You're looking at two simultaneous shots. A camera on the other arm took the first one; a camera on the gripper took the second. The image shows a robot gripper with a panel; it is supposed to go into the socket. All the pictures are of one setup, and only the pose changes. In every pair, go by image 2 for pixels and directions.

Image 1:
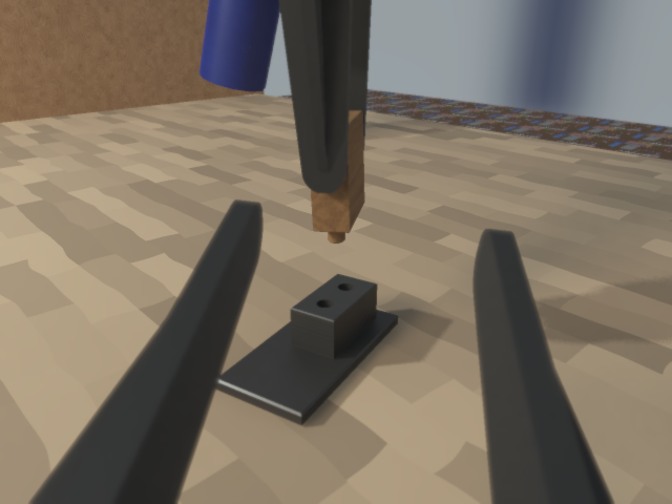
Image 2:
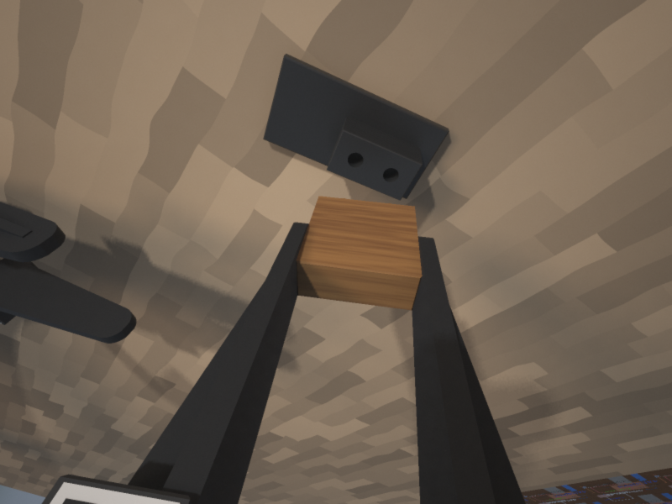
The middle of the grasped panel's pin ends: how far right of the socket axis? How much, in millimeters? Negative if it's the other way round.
-2
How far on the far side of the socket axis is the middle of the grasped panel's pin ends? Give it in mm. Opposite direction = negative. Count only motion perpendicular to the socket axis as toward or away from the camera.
2
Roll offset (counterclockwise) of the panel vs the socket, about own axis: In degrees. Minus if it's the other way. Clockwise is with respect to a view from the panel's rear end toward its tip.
18.7
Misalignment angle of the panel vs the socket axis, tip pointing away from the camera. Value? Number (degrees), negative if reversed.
2.3
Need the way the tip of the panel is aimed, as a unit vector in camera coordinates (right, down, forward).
[0.13, -0.61, 0.78]

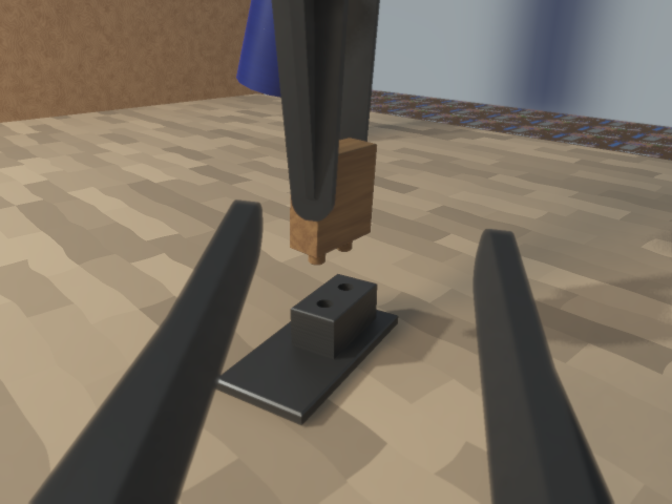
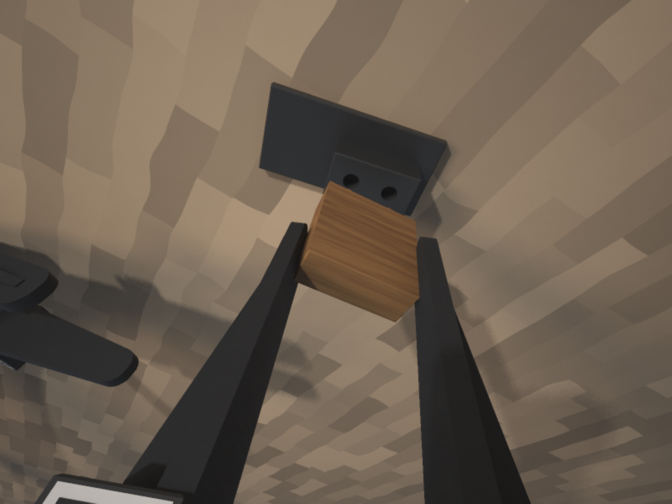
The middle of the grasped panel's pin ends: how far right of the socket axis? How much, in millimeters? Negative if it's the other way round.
-1
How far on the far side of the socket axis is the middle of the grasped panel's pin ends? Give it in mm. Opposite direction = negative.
-2
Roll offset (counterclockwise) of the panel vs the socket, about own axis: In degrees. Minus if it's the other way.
-8.5
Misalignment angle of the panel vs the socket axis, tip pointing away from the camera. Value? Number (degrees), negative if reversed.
-2.8
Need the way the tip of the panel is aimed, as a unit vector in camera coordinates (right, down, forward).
[0.14, -0.65, 0.75]

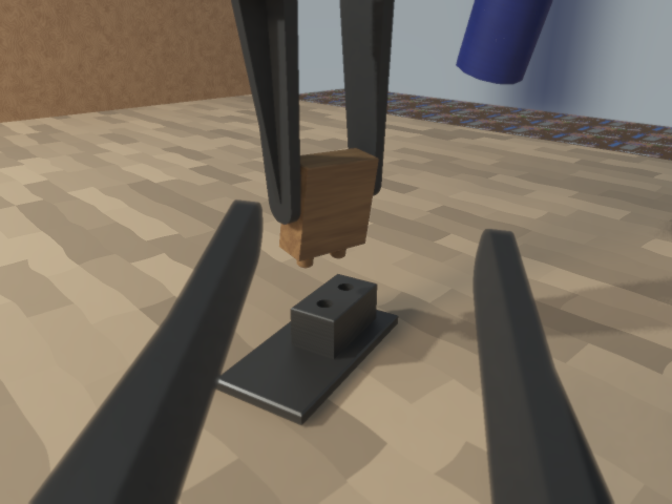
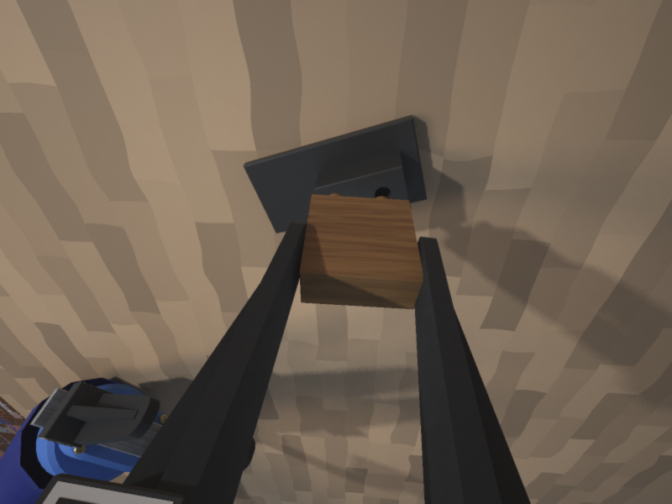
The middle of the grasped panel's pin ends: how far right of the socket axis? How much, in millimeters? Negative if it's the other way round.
-2
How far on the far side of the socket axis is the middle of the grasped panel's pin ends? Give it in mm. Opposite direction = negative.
-6
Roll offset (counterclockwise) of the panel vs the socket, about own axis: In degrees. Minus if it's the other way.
-20.3
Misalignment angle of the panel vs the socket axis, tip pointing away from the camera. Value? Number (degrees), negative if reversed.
-7.5
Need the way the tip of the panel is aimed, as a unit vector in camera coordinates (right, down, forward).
[0.04, -0.70, 0.71]
